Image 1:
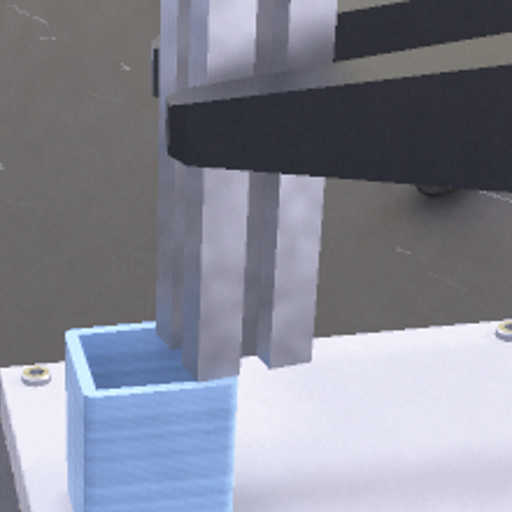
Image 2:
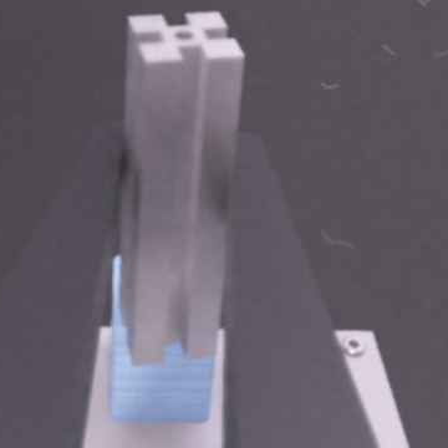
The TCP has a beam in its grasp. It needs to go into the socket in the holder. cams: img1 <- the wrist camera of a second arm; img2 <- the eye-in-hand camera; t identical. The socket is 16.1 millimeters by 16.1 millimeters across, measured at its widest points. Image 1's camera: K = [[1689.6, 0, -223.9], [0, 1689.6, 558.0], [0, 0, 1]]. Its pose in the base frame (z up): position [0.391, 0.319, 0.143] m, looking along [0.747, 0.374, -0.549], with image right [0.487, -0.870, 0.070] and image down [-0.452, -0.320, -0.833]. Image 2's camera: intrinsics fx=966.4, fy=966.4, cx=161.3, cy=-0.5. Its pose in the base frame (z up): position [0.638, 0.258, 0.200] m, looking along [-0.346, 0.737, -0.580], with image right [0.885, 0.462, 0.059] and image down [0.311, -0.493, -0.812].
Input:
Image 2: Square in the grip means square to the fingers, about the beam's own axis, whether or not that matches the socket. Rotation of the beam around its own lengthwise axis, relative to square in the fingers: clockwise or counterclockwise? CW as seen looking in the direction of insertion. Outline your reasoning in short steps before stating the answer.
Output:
Across its tip, its midline runs from (125, 335) to (206, 325)
Square in the fingers, that would run from (124, 327) to (207, 333)
So it's rolled about 15° counterclockwise
Answer: counterclockwise

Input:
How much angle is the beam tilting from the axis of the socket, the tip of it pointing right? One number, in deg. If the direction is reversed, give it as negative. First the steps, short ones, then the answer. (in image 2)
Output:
Tip at (166, 330)
50 mm back along its center line: (180, 91)
If it were straight, that would be at (183, 92)
The difference has a component of 2.7 px left
At about 6.28 px/mm, that's 2.7 / 6.28 = 0.4 mm
Its tail end leans asin(0.4 / 50) = 0° that way
Answer: 0

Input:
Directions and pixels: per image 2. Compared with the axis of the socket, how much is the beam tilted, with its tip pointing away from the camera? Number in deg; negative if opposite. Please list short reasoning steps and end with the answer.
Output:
Tip at (166, 330)
50 mm back along its center line: (180, 91)
If it were straight, that would be at (183, 92)
The difference has a component of 0.4 px away from the camera
At about 3.21 px/mm, that's 0.4 / 3.21 = 0.1 mm
Its tail end leans asin(0.1 / 50) = 0° that way
Answer: 0

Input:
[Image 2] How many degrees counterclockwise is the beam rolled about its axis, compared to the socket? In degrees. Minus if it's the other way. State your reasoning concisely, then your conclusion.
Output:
Across its tip, its midline runs from (125, 335) to (206, 325)
Matched to the socket, that would run from (124, 329) to (207, 330)
So it's rolled about 10° counterclockwise
Answer: +10

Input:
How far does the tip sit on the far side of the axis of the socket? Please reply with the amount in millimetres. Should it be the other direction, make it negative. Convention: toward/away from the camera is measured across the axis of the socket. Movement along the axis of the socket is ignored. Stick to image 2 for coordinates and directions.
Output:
-10.7

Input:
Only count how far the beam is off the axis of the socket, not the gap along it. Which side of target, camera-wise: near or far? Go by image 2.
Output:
Near.
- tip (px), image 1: (231, 346)
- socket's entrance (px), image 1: (148, 355)
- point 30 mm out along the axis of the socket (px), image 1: (151, 133)
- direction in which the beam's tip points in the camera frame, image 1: [0.11, 0.83, 0.55]
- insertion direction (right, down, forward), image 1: [0.11, 0.83, 0.55]
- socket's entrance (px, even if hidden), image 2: (164, 290)
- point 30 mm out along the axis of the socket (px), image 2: (173, 159)
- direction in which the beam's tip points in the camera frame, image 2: [-0.04, 0.90, 0.42]
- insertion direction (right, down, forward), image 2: [-0.05, 0.90, 0.43]
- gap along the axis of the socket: 0.2 mm
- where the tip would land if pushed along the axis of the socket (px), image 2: (165, 331)
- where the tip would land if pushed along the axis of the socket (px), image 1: (231, 348)
